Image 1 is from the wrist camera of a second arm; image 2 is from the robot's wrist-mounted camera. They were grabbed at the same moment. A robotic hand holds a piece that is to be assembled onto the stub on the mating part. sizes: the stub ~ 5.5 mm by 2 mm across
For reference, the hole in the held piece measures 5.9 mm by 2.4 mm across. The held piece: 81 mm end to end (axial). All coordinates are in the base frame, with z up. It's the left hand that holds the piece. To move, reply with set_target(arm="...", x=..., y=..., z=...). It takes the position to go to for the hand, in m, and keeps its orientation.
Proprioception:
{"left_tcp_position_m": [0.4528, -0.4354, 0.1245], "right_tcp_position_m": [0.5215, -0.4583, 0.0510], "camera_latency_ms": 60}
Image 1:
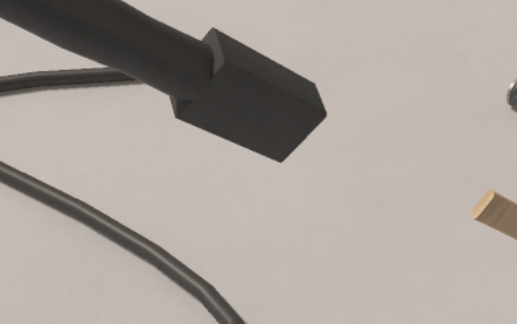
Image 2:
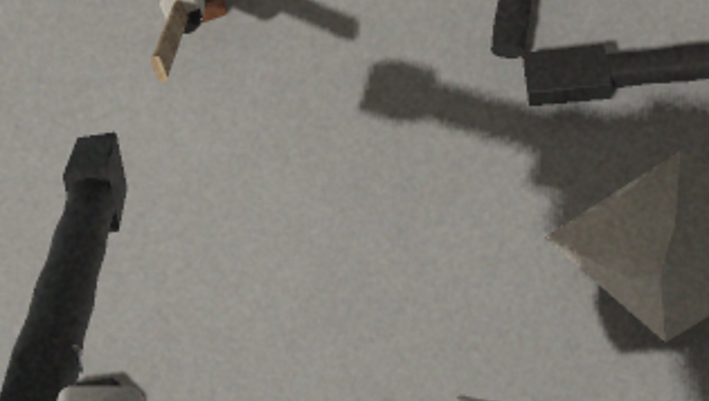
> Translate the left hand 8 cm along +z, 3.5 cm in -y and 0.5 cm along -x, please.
set_target(arm="left", x=0.4478, y=-0.4704, z=0.2045)
